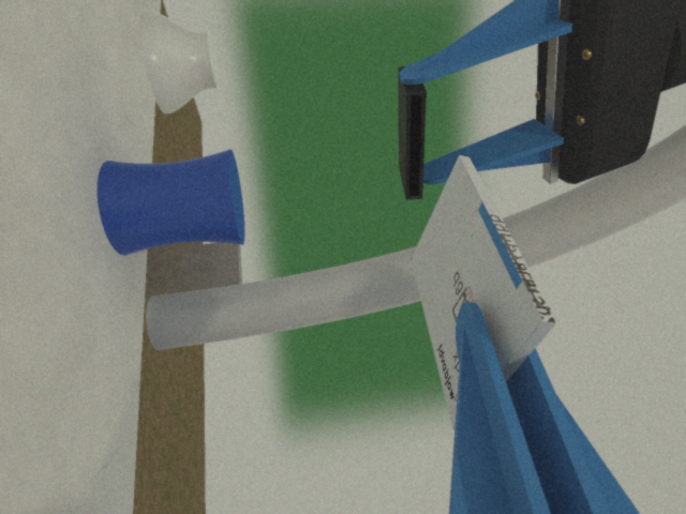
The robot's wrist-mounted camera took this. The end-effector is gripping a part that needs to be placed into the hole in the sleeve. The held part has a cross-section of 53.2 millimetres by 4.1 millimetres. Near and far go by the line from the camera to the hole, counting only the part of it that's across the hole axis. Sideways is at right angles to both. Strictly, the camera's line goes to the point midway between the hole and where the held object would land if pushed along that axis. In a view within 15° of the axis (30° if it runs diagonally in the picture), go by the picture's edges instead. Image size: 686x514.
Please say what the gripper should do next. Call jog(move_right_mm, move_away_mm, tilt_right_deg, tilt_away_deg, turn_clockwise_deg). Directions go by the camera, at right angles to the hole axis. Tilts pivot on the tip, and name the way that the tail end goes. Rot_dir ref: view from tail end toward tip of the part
jog(-1.8, -2.3, -2, -2, -19)

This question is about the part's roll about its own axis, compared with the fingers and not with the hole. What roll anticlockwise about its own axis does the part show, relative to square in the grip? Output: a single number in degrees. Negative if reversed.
-12

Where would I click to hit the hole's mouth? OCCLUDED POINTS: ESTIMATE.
(415, 150)

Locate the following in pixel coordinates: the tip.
(437, 212)

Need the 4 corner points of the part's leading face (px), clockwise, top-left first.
(459, 154), (469, 157), (419, 260), (410, 259)

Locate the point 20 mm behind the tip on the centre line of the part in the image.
(448, 243)

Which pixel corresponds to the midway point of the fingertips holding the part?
(480, 311)

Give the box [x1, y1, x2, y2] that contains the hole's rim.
[409, 96, 422, 197]

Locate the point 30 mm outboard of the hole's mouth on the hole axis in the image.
(424, 181)

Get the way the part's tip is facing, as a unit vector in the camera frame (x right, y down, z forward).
[-0.05, -0.66, 0.75]

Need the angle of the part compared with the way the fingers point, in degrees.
3

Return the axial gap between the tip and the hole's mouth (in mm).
52

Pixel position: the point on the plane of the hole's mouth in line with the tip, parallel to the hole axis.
(419, 153)

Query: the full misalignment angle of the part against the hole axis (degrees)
3

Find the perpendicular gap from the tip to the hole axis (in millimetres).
3
